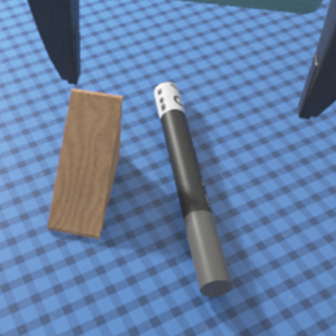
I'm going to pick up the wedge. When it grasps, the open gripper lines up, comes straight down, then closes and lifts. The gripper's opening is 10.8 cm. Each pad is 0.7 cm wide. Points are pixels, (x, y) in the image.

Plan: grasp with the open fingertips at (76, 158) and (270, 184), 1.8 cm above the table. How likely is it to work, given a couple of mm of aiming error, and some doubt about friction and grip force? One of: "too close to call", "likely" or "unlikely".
unlikely
